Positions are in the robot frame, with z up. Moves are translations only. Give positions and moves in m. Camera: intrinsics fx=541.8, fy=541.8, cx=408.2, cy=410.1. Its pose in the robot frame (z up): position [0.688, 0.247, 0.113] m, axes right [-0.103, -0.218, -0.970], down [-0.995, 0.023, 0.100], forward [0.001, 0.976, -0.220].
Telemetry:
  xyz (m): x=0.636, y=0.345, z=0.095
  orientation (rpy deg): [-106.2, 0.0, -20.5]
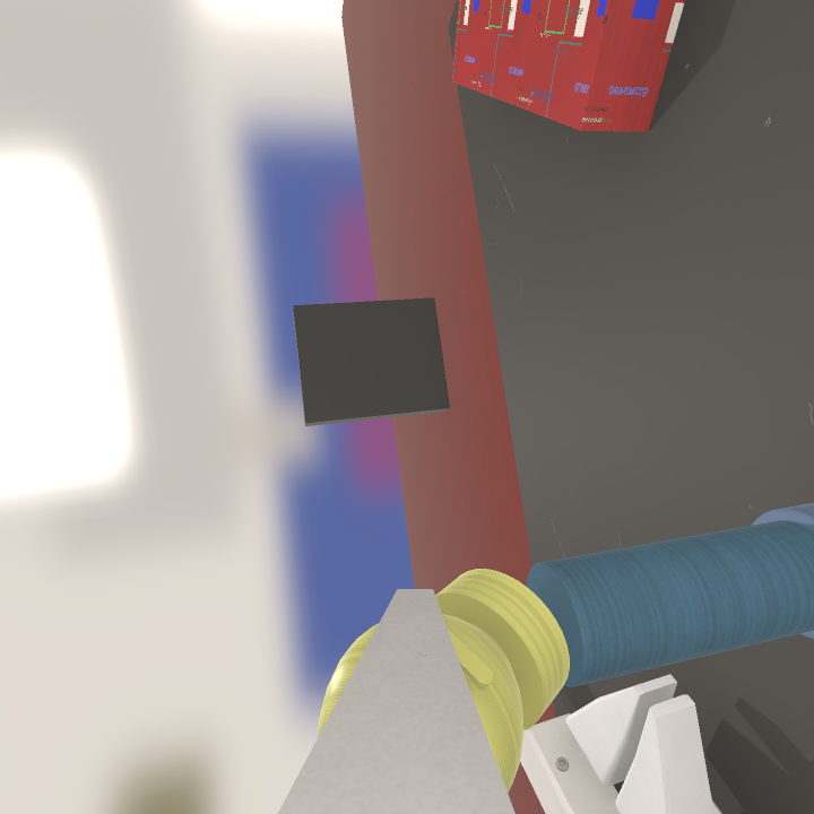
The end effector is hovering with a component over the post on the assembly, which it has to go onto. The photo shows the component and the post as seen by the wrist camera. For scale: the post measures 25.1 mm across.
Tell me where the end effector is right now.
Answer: x=0.636, y=0.345, z=0.095
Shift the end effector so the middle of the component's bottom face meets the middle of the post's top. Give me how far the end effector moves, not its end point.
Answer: x=0.000, y=0.000, z=-0.011
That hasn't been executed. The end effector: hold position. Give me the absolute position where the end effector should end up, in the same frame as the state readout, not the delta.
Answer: x=0.636, y=0.345, z=0.095
